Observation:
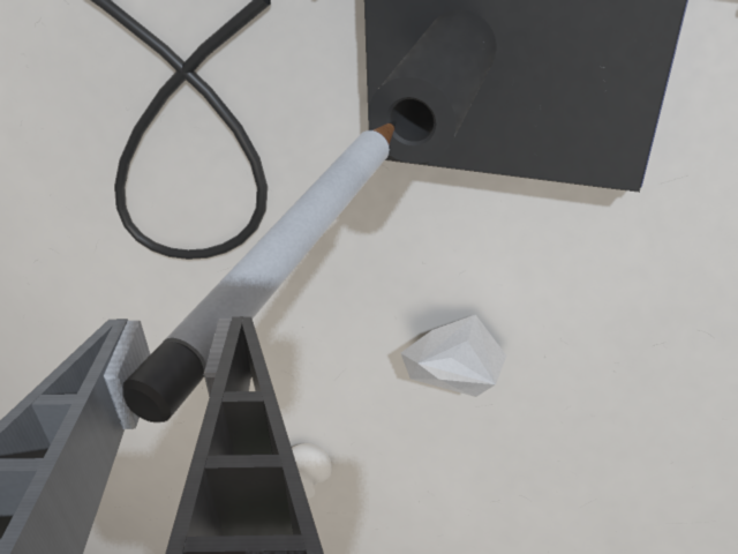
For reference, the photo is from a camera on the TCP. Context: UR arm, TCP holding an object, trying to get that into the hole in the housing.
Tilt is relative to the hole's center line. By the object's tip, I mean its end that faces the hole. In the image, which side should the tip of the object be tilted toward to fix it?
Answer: Left

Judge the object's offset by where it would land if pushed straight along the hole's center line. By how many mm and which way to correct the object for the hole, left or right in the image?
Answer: 4 mm right

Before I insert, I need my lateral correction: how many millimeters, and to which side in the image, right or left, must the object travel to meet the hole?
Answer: 4 mm, right
